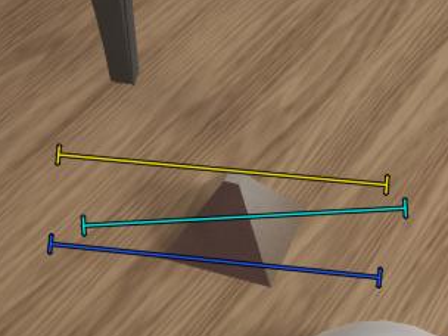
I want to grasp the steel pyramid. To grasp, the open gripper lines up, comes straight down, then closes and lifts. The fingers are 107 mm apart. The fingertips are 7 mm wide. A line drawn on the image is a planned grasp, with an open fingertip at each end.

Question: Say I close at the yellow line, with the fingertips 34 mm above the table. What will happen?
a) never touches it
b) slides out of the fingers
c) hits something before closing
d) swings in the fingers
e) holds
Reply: a
